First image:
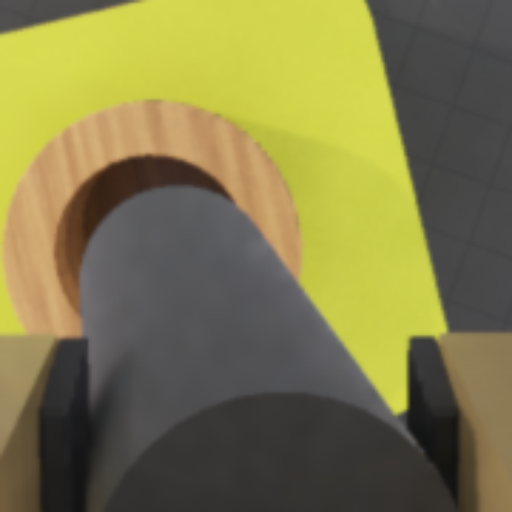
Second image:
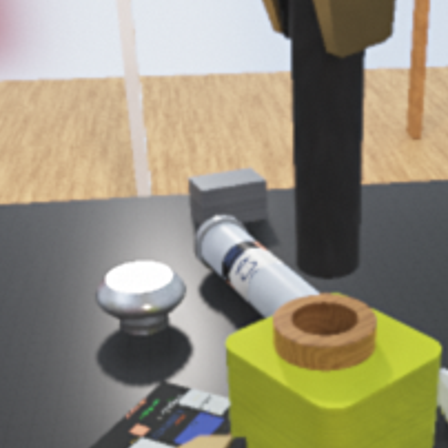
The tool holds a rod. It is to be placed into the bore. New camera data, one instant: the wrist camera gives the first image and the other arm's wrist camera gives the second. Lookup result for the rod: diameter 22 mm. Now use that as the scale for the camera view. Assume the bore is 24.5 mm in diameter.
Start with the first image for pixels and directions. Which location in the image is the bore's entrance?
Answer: (151, 251)

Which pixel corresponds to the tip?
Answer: (177, 283)

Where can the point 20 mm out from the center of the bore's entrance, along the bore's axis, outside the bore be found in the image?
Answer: (144, 267)

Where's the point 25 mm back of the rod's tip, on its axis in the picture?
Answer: (192, 325)

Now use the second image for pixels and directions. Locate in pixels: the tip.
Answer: (327, 261)

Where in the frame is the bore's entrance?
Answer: (324, 318)

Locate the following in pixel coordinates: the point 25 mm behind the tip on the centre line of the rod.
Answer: (327, 196)

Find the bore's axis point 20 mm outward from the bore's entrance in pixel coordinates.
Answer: (325, 268)

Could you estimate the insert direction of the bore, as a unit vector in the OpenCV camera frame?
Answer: [-0.01, 0.87, 0.50]

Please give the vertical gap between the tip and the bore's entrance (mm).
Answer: 24.9

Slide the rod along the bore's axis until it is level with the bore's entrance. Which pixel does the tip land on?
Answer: (327, 324)

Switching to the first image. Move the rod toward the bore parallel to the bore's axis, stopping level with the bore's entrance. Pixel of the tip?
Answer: (183, 262)

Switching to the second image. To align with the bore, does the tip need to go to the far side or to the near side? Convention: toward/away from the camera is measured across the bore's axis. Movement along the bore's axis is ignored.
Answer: far side

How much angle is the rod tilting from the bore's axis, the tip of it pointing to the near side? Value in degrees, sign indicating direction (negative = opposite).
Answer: -6

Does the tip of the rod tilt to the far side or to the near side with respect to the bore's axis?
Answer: far side
